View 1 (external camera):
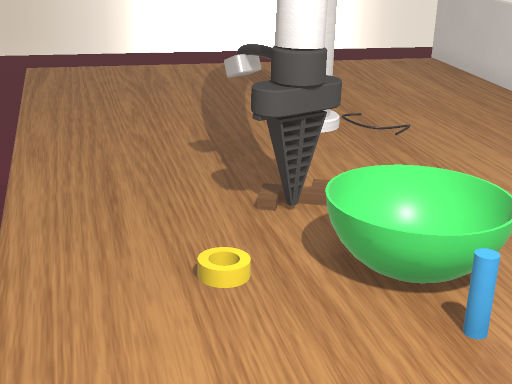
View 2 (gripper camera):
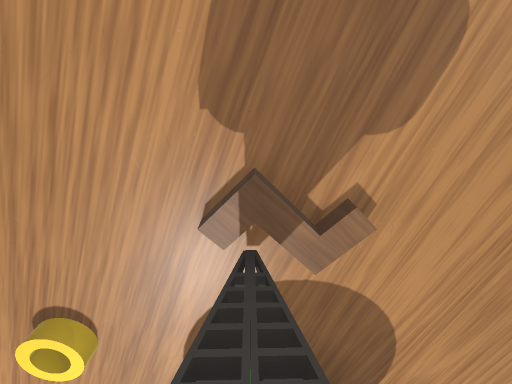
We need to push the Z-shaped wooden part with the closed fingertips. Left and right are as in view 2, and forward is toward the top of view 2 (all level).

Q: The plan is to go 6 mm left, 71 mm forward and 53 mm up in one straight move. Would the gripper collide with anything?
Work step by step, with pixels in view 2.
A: Path of the gripper's tip: (250, 255) to (234, 192)
Height above the table: 8 mm to 61 mm
Nothing is in the way.
Answer: No
